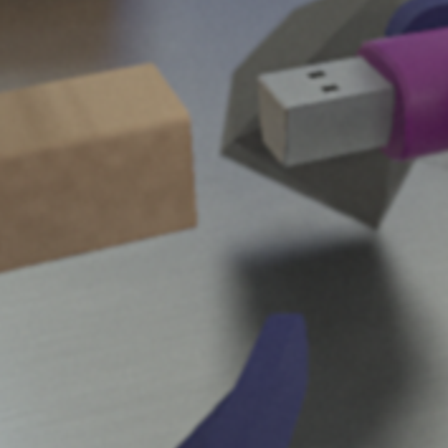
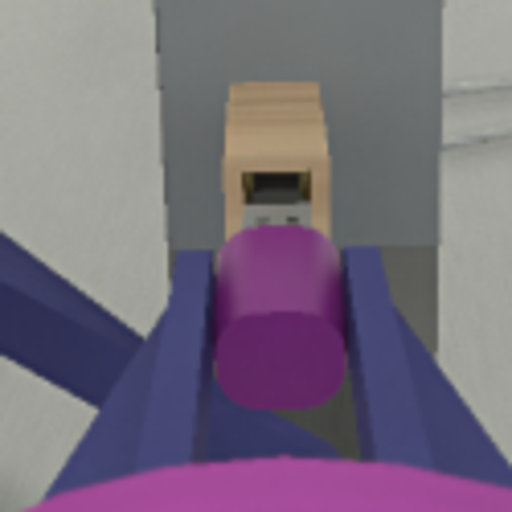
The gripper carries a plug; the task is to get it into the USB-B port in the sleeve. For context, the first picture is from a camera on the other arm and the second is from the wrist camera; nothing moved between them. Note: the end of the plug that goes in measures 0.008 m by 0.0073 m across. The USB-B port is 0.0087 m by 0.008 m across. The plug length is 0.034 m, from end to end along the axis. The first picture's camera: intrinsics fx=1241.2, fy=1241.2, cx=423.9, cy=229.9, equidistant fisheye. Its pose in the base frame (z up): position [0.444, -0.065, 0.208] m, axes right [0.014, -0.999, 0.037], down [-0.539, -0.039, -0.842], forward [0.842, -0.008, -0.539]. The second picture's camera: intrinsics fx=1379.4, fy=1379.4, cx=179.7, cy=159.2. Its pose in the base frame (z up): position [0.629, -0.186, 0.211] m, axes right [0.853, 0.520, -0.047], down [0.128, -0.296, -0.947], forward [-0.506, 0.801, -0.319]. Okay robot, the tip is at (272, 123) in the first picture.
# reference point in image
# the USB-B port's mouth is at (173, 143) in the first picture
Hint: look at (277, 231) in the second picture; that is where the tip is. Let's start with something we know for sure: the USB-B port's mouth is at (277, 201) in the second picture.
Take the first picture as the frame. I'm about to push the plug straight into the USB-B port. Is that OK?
Yes. It's lined up and straight, so slide it straight in.
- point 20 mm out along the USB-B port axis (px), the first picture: (356, 106)
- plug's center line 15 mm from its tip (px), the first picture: (403, 97)
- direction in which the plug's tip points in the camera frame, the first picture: [-0.89, 0.22, -0.40]
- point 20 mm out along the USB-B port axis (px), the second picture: (278, 262)
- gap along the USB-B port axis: 10.5 mm
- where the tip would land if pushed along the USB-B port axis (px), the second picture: (276, 201)
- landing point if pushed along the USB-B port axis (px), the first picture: (173, 144)
